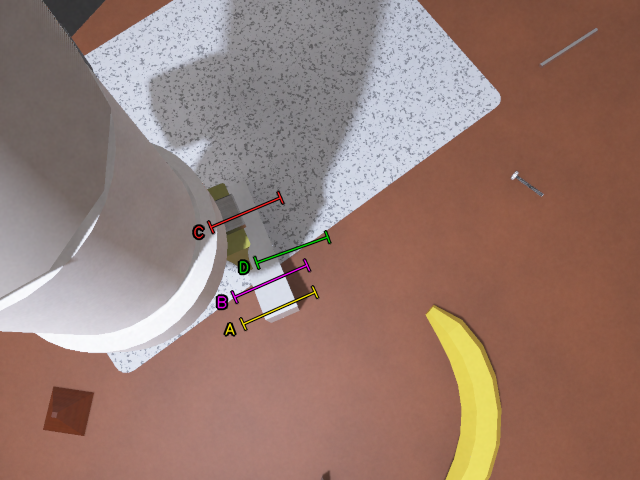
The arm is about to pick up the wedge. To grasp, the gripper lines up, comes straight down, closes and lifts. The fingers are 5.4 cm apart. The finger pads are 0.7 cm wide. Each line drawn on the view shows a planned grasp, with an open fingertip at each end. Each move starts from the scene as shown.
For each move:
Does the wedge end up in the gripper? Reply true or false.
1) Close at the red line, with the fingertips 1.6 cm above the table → false
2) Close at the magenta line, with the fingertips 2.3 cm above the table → true
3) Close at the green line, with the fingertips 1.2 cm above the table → false
